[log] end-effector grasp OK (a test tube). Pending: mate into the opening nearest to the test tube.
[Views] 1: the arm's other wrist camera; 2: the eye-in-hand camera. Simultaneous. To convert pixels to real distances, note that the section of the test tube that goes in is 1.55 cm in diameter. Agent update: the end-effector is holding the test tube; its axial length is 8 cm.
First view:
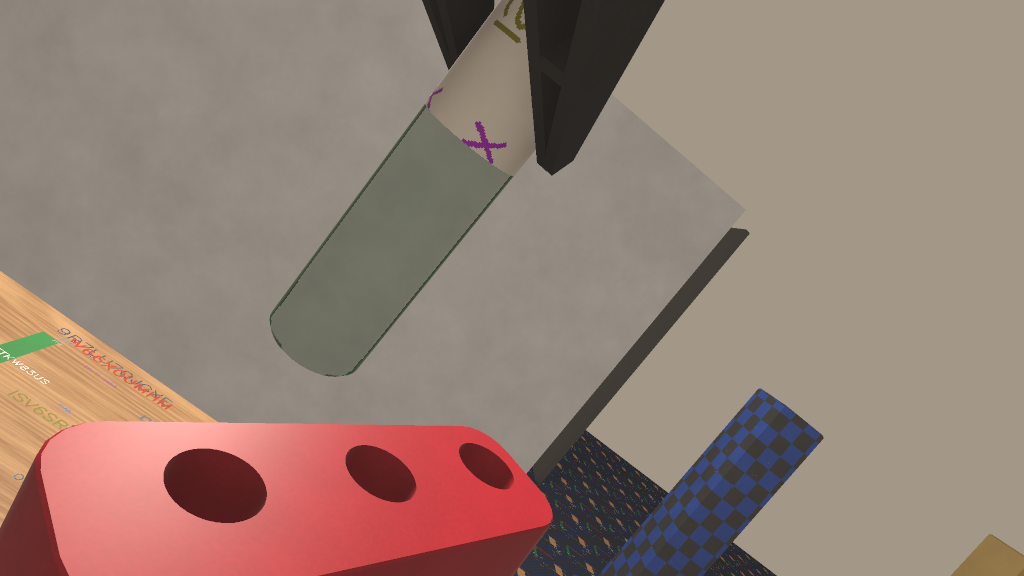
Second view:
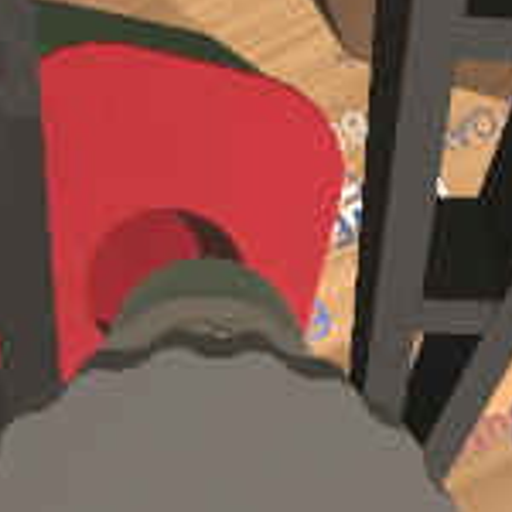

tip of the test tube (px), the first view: (312, 343)
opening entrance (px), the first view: (217, 483)
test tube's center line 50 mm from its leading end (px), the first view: (518, 77)
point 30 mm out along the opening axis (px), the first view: (306, 332)
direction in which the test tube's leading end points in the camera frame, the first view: [-0.63, 0.73, 0.25]
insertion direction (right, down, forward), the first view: [-0.54, 0.82, 0.21]
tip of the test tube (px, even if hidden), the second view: (204, 346)
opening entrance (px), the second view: (167, 286)
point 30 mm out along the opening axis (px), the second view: (207, 313)
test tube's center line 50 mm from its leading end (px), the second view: (204, 458)
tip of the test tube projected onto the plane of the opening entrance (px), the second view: (168, 316)
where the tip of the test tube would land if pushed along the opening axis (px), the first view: (233, 478)
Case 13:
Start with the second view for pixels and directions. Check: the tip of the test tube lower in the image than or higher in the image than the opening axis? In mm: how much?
lower, 3.0 mm
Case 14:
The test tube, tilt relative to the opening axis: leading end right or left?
right
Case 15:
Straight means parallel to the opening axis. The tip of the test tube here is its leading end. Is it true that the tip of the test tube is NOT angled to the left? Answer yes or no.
yes
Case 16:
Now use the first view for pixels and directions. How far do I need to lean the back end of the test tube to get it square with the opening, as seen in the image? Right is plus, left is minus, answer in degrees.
-6°
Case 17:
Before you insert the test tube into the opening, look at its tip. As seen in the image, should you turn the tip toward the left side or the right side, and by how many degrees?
The right side, 6 degrees
